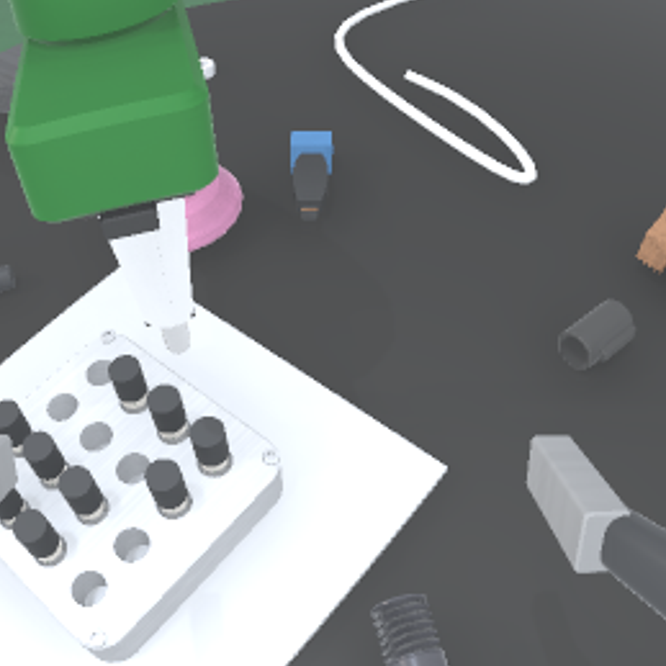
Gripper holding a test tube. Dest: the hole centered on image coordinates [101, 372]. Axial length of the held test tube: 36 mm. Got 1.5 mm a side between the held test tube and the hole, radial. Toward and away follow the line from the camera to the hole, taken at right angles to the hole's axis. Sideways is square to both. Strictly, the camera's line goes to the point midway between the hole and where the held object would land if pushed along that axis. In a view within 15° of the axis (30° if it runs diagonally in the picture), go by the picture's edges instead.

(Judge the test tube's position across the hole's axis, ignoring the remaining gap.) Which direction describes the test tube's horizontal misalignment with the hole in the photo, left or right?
Right
